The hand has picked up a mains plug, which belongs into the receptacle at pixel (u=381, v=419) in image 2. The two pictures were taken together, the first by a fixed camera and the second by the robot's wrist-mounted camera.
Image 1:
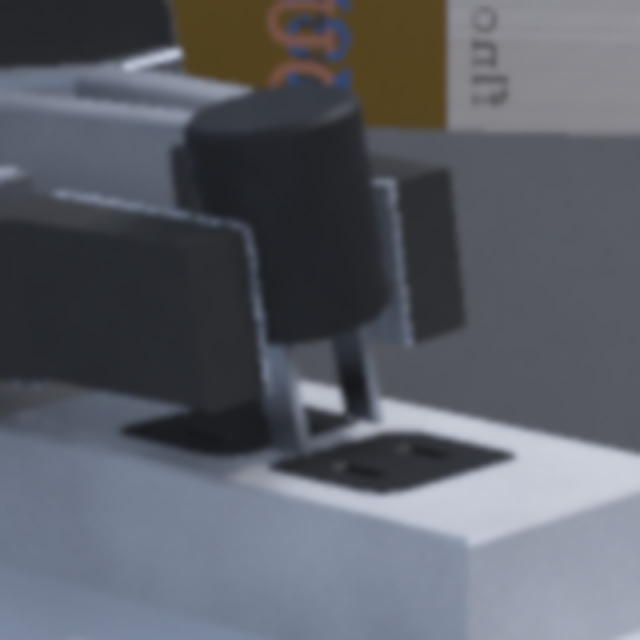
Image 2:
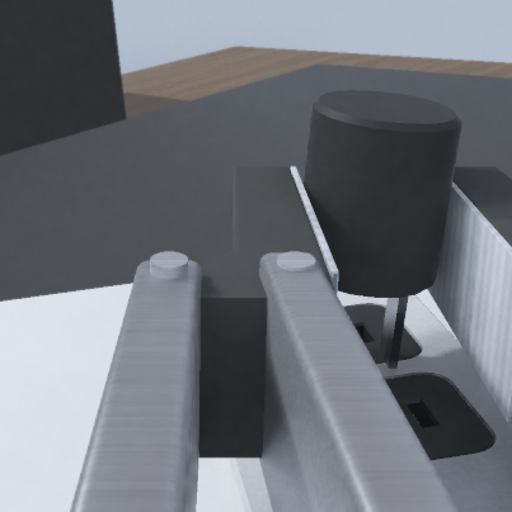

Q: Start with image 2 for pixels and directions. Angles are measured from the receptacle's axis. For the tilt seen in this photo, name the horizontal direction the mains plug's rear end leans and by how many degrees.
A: Right, 10.0°

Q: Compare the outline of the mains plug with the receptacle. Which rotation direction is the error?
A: Clockwise

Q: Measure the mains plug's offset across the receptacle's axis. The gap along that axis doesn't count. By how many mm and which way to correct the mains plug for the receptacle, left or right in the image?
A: 4.3 mm right

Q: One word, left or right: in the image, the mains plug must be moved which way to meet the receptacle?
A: right

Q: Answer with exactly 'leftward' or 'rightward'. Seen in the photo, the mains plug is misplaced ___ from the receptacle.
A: leftward

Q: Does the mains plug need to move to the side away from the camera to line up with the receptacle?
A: No

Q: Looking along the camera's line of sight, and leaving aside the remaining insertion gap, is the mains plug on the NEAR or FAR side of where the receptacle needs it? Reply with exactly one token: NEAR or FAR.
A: FAR
